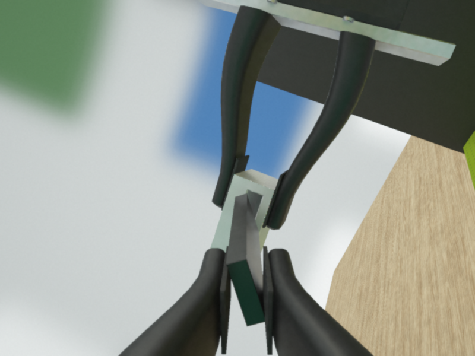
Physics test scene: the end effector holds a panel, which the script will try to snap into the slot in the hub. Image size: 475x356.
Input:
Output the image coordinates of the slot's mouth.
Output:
(248,213)

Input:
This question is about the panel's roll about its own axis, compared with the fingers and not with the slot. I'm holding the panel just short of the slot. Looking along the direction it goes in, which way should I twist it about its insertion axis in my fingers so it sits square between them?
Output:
Clockwise

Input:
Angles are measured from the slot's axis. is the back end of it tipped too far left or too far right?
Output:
right

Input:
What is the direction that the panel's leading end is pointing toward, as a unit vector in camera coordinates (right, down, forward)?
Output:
[0.03, -0.20, 0.98]

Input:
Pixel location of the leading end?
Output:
(247,214)

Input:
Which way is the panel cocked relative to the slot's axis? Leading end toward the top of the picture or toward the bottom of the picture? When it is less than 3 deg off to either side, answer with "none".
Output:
Up

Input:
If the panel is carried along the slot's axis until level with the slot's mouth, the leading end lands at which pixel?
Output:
(248,213)

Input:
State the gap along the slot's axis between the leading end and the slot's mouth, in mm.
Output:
2.5 mm

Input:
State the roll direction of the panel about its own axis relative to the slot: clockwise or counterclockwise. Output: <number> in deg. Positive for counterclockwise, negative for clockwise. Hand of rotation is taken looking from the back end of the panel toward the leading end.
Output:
35

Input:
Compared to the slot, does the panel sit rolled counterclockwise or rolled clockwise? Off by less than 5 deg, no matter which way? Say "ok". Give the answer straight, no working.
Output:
Counterclockwise

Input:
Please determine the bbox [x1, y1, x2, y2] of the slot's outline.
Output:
[234, 190, 262, 236]

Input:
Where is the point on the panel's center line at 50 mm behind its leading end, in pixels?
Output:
(246,257)

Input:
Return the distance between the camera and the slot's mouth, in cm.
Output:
17.7 cm

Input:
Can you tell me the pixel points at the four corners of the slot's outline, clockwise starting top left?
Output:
(247,190), (262,195), (248,236), (234,230)

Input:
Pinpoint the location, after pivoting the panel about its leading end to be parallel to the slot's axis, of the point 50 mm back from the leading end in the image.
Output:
(206,243)
